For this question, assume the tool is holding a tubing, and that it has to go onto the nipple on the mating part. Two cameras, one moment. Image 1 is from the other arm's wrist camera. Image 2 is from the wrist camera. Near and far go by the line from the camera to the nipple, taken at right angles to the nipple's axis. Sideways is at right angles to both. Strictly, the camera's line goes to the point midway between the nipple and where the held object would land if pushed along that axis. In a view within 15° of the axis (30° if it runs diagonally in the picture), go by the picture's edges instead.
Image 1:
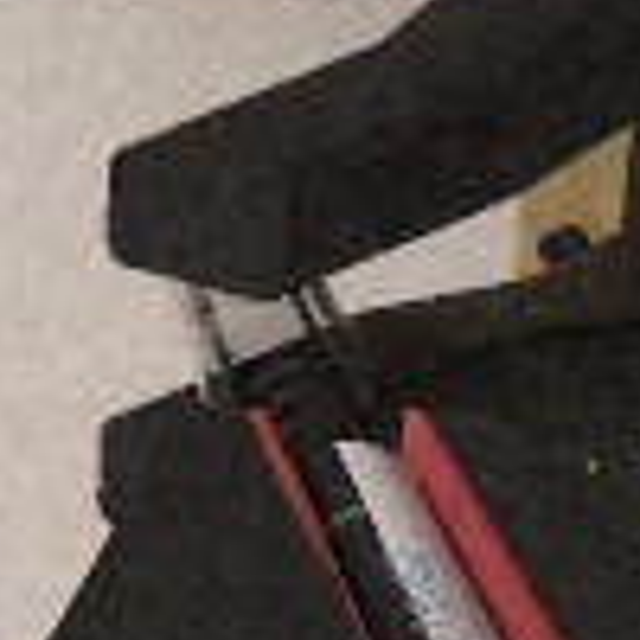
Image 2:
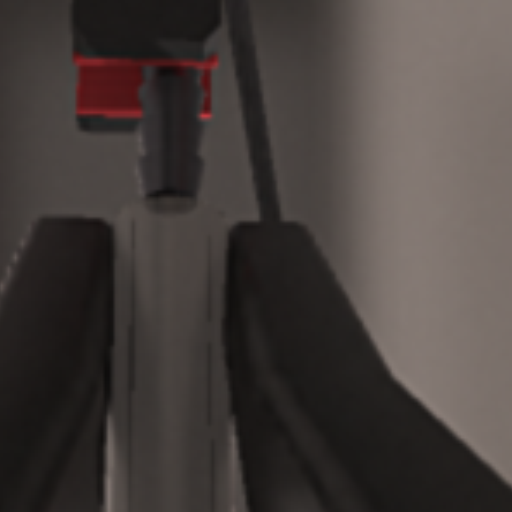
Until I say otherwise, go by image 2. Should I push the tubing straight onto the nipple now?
Yes. It's lined up and straight, so guide it straight on.
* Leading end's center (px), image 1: (286, 384)
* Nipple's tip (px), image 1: (292, 396)
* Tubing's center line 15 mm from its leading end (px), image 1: (248, 303)
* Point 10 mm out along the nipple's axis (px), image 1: (266, 339)
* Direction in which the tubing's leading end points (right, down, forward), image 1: [0.00, 0.33, -0.94]
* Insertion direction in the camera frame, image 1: [0.00, 0.33, -0.94]
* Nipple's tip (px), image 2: (170, 202)
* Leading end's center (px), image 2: (170, 222)
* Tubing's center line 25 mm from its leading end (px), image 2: (171, 499)
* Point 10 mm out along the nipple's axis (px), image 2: (169, 305)
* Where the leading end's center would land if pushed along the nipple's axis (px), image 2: (170, 202)
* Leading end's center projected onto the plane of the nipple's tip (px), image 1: (292, 396)
